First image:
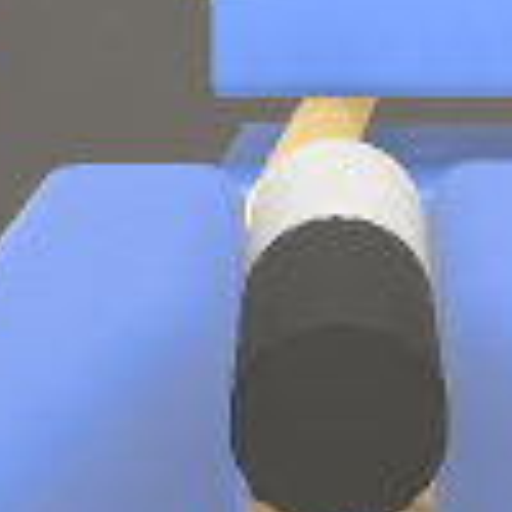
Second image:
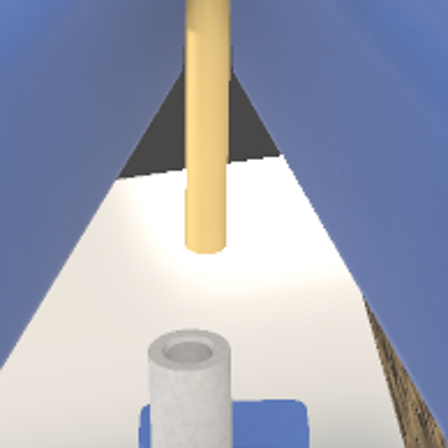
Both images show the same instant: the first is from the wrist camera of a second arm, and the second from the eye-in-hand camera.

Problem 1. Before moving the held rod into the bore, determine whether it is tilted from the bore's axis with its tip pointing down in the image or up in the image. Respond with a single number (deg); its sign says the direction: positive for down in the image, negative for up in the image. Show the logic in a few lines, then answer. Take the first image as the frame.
Tip at (285, 214)
30 mm back along its center line: (328, 125)
If it were straight, that would be at (291, 110)
The difference has a component of 14.9 px down in the image
At about 14.97 px/mm, that's 14.9 / 14.97 = 1.0 mm
Its tail end leans asin(1.0 / 30) = 2° that way, so its tip points up in the image
Answer: -2
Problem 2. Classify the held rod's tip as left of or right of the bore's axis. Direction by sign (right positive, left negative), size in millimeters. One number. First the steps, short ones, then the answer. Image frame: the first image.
Tip at (285, 214), bore at (336, 223)
Gap along the axis ≈ 11.2 mm
Pushed straight in, it lands at (282, 262)
Its miss has a component of 54.8 px left
Scale that way ≈ 18.96 px/mm
Offset = 54.8 / 18.96 = 2.9 mm
Answer: -2.9
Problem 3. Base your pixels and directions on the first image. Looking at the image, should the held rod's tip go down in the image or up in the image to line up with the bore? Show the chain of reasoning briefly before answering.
Tip at (285, 214), bore at (336, 223)
Gap along the axis ≈ 11.2 mm
Pushed straight in, it lands at (282, 262)
Its miss has a component of 38.9 px down in the image
Scale that way ≈ 18.46 px/mm
Offset = 38.9 / 18.46 = 2.1 mm
Answer: up
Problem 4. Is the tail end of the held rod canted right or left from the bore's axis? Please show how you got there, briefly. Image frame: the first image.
Tip at (285, 214)
30 mm back along its center line: (328, 125)
If it were straight, that would be at (291, 110)
The difference has a component of 36.7 px right
At about 15.18 px/mm, that's 36.7 / 15.18 = 2.4 mm
Its tail end leans asin(2.4 / 30) = 5° that way, so its tip points left
Answer: right
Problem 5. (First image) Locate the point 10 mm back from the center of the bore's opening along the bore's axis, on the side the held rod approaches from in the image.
(336, 181)
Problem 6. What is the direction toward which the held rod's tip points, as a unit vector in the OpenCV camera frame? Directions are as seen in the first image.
[-0.05, 0.28, -0.96]
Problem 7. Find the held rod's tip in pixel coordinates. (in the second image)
(205, 243)
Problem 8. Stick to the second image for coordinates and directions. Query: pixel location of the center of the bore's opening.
(189, 349)
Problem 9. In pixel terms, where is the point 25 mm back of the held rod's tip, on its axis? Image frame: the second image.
(207, 32)
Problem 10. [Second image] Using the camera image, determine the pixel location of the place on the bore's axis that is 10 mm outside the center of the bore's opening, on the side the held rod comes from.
(186, 266)
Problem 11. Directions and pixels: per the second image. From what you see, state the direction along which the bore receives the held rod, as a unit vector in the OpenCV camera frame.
[0.02, 0.97, 0.24]
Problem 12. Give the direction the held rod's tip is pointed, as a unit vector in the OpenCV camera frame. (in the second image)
[-0.01, 0.95, 0.32]
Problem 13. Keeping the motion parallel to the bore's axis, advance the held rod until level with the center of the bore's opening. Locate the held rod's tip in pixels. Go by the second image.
(208, 336)
